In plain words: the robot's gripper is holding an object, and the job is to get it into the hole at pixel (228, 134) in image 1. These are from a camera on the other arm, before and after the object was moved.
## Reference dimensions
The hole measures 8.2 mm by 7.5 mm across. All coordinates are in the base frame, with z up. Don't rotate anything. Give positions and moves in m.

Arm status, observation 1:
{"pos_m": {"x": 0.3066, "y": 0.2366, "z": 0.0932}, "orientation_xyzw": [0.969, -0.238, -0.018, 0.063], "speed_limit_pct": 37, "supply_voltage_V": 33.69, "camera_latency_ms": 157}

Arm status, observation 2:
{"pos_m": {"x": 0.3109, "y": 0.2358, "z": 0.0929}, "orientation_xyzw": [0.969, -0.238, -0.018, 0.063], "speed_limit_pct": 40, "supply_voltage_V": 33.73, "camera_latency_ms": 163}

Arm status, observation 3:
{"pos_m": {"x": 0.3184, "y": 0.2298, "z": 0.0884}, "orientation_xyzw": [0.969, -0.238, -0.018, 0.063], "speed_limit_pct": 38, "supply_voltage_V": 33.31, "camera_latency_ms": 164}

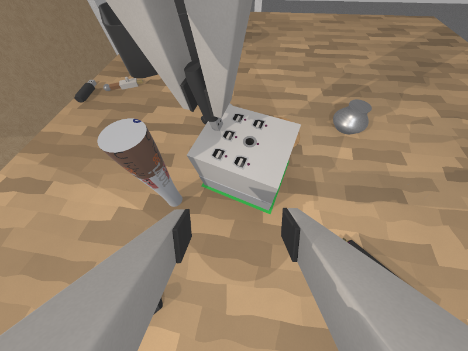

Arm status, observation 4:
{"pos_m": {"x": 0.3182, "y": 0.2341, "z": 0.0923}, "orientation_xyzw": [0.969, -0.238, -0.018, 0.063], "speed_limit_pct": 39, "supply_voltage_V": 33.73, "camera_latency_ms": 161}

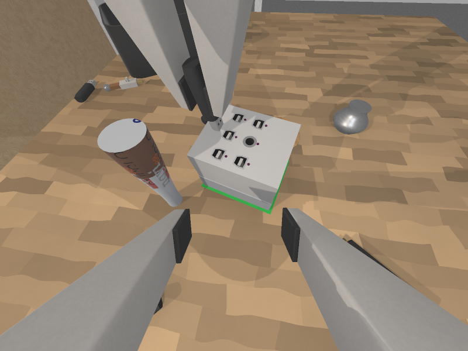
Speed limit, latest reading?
39%
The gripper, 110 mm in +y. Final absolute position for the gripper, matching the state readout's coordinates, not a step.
{"x": 0.3182, "y": 0.3441, "z": 0.0923}
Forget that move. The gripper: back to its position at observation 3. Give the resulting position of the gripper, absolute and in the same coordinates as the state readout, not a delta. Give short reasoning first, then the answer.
Now at {"x": 0.3182, "y": 0.2341, "z": 0.0923}
Move by {"x": 0.0002, "y": -0.0043, "z": -0.0039}
x: 0.3182 + 0.0002 = 0.3184
y: 0.2341 - 0.0043 = 0.2298
z: 0.0923 - 0.0039 = 0.0884
So: {"x": 0.3184, "y": 0.2298, "z": 0.0884}
